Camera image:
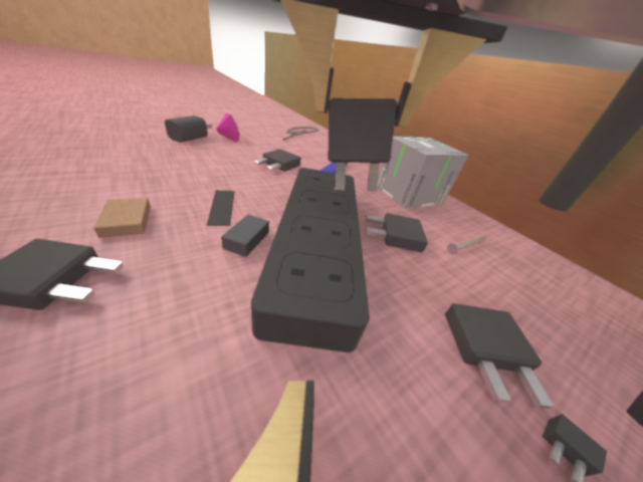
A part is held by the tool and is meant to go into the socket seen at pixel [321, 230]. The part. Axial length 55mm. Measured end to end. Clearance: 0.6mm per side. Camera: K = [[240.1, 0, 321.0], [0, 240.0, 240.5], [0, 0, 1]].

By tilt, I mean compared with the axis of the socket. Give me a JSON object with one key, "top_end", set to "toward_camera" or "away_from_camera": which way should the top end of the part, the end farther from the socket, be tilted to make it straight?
{"top_end": "toward_camera"}
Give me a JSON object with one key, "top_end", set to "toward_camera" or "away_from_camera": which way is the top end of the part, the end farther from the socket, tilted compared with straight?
{"top_end": "away_from_camera"}
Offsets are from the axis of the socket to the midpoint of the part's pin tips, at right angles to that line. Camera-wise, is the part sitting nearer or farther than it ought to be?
farther
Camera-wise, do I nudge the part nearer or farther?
nearer
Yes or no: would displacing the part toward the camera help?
Yes
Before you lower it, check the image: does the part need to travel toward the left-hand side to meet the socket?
Yes
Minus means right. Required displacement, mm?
17.2 mm
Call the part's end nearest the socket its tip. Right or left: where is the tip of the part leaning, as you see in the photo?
right
